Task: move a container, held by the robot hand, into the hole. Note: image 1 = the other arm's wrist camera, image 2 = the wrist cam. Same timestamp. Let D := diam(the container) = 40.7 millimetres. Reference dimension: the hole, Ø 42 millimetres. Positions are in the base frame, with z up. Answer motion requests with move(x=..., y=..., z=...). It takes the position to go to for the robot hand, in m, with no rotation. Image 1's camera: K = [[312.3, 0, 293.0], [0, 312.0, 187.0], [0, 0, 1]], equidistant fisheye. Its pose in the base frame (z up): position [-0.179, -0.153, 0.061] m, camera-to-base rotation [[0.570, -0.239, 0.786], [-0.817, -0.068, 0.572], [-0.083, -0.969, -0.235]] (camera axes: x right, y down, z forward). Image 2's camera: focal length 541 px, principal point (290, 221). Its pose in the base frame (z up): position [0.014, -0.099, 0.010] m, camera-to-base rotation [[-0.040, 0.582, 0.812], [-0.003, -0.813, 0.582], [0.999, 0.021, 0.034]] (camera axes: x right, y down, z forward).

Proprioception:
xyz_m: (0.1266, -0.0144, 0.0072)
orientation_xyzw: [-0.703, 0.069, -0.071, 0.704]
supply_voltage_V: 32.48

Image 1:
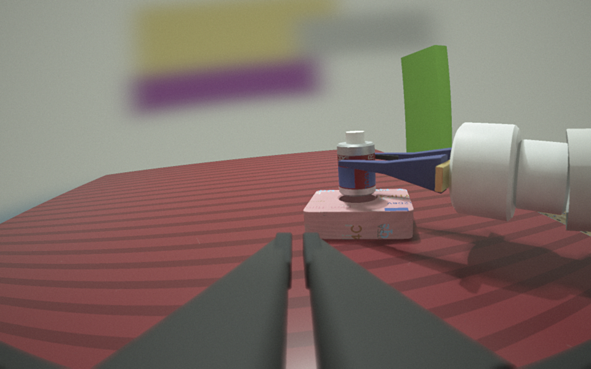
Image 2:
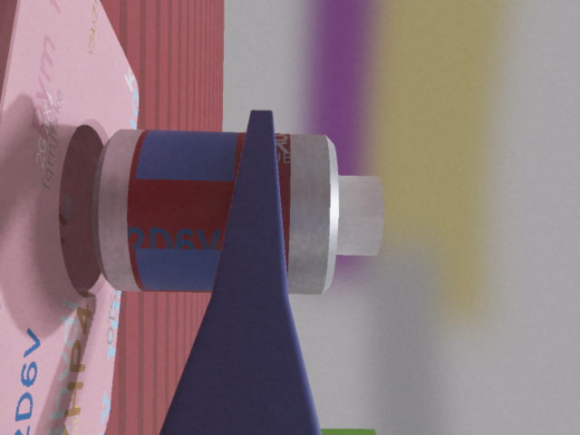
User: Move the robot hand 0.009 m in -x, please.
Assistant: move(x=0.1176, y=-0.0144, z=0.0072)

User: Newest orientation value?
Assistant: [-0.703, 0.069, -0.071, 0.704]

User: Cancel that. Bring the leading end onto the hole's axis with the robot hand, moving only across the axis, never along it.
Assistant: move(x=0.1264, y=-0.0143, z=0.0072)
